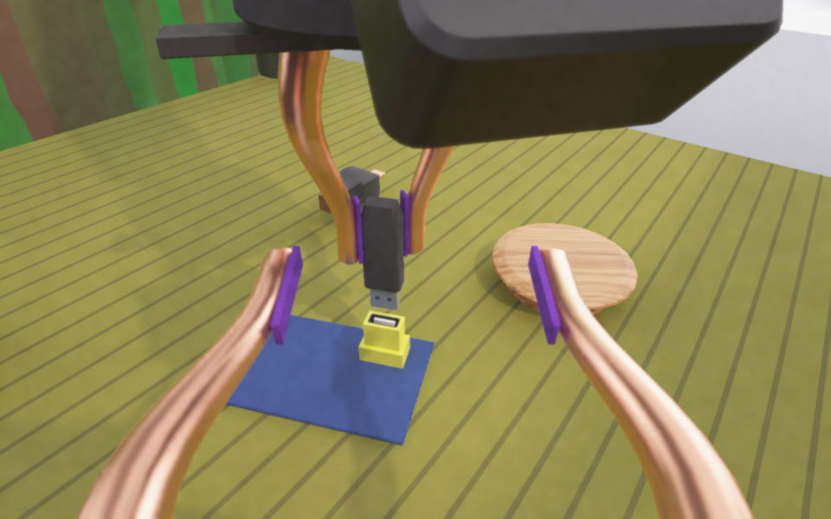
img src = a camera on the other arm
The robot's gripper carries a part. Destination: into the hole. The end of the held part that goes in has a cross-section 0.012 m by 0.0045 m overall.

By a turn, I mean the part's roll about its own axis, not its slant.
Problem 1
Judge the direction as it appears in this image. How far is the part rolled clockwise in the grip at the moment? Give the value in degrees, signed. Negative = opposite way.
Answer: +30

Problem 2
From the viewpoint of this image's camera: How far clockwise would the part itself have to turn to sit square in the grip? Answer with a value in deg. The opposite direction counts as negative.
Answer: -30

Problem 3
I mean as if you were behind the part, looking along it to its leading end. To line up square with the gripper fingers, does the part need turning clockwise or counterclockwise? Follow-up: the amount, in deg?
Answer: Counterclockwise, 30 degrees
